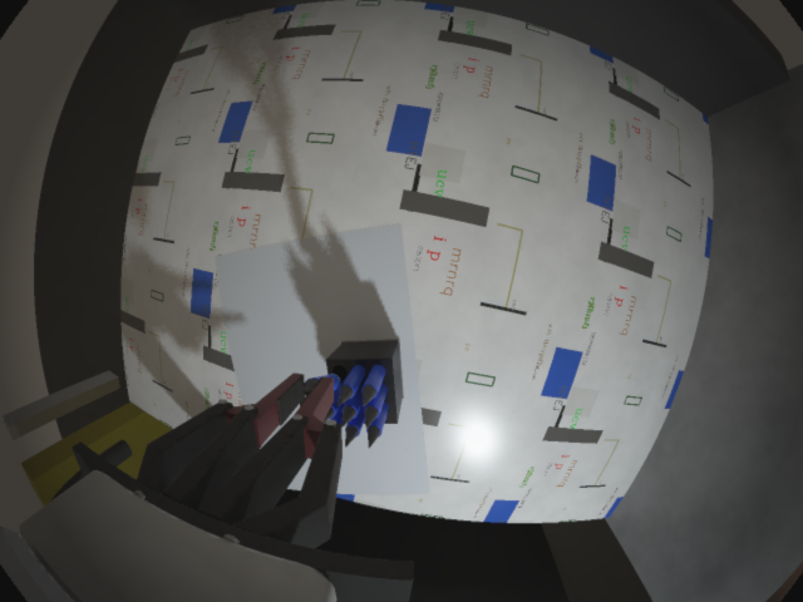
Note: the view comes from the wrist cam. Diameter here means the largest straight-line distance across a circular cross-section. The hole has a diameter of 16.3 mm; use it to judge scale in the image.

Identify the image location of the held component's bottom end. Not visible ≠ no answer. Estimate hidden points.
(332, 381)

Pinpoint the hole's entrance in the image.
(339, 372)

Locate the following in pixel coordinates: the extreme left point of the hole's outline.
(332, 371)

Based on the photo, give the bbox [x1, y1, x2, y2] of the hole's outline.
[332, 365, 347, 379]

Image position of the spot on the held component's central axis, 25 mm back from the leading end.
(328, 383)

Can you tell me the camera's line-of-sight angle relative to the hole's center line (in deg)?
27

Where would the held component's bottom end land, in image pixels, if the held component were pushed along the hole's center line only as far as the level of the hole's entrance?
(344, 366)

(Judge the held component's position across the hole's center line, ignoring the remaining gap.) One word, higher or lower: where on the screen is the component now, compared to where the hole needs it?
higher

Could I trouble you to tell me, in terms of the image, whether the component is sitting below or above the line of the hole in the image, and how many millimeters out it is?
Above, 6.5 mm

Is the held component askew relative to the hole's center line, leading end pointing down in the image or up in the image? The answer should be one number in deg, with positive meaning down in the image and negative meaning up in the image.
+20

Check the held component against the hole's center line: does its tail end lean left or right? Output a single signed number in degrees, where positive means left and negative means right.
-10

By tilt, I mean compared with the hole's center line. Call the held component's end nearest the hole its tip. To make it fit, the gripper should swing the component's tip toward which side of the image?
Right
